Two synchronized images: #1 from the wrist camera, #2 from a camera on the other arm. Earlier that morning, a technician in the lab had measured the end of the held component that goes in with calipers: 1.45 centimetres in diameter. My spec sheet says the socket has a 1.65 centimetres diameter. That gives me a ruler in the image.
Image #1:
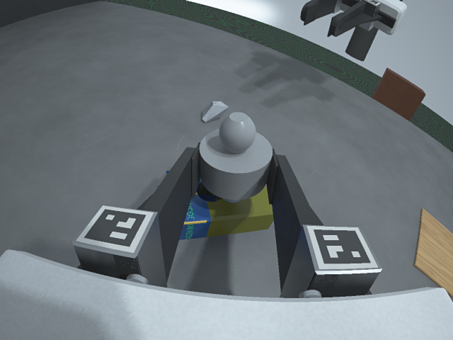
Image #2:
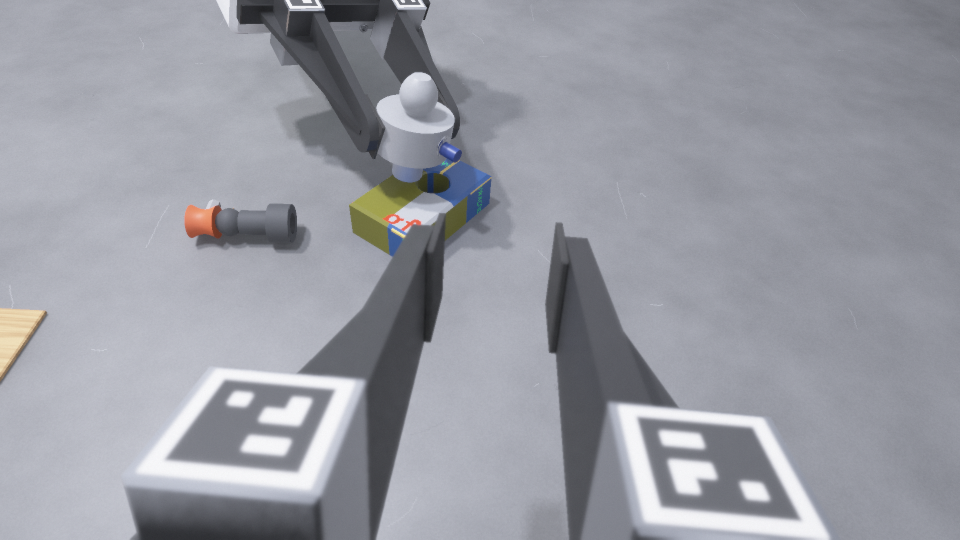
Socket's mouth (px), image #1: [210, 189]
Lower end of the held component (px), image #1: [232, 193]
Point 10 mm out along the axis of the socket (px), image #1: [213, 178]
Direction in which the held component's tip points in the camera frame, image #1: [-0.04, 0.73, 0.69]
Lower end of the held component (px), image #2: [406, 174]
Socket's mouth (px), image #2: [433, 181]
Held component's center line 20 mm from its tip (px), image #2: [412, 137]
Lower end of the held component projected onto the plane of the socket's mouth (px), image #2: [407, 184]
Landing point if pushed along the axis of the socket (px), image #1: [229, 199]
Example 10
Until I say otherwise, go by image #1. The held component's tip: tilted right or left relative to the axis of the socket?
Right
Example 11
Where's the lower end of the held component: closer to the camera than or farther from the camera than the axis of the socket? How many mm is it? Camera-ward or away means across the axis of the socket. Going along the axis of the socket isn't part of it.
2.9 mm closer
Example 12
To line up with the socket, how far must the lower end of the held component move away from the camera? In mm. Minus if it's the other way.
2.9
